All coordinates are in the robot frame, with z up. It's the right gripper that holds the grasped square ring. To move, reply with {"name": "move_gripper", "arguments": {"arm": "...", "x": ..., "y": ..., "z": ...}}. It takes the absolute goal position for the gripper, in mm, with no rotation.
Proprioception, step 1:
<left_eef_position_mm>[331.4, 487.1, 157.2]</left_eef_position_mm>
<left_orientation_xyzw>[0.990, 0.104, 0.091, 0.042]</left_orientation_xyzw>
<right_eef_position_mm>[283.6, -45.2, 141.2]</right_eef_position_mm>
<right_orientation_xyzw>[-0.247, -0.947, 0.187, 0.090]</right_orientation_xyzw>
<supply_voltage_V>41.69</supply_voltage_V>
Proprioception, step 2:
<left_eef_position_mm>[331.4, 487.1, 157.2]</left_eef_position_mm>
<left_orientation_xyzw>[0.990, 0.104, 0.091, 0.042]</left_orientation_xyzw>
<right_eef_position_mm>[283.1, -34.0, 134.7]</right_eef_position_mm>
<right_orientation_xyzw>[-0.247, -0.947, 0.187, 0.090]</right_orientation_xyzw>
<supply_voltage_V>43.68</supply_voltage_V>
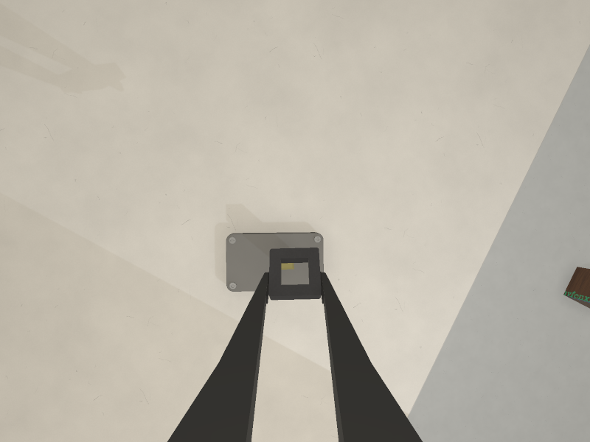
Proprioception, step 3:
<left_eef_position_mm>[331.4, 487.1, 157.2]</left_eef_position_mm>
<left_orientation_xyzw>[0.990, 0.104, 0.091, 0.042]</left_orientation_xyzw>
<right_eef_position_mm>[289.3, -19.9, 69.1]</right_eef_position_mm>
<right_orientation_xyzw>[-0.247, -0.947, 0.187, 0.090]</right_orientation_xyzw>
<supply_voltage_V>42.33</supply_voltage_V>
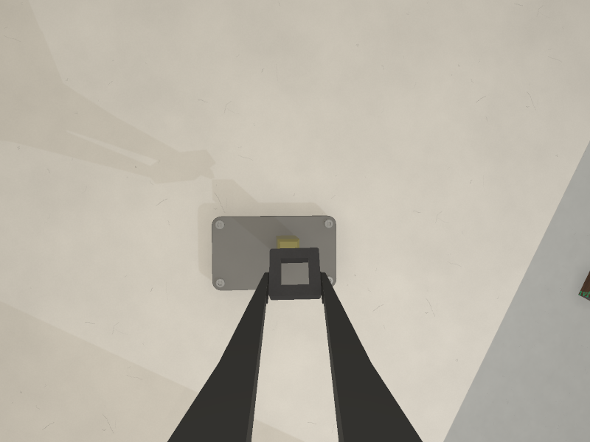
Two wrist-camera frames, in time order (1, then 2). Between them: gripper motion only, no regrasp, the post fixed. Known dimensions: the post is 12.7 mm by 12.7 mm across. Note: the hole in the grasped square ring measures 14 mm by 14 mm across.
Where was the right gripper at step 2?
[283.1, -34.0, 134.7]
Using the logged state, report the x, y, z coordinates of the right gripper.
[289.3, -19.9, 69.1]
